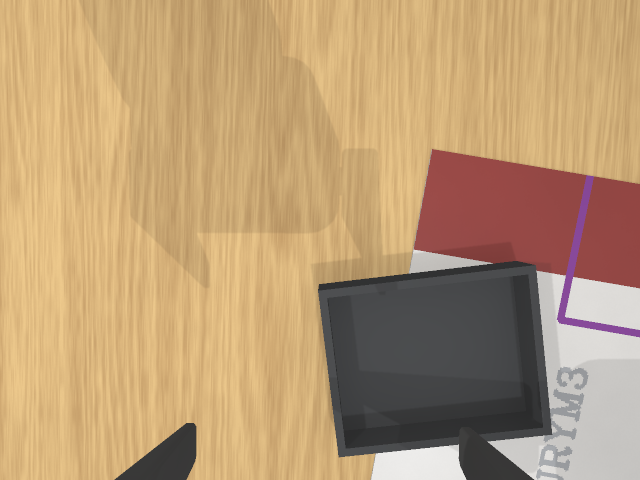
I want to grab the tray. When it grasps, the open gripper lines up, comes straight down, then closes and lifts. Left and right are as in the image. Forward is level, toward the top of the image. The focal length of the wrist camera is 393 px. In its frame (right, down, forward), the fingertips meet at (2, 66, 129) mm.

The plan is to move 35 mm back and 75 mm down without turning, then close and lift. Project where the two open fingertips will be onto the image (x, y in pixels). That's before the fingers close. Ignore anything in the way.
(244, 424) and (409, 427)

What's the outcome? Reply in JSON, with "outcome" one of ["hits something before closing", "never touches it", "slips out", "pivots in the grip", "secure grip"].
{"outcome": "hits something before closing"}

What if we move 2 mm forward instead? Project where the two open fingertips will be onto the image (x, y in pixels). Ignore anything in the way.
(196, 435) and (459, 439)

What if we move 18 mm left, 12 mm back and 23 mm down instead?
(171, 436) and (392, 439)

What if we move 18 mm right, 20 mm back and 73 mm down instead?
(279, 399) and (447, 402)
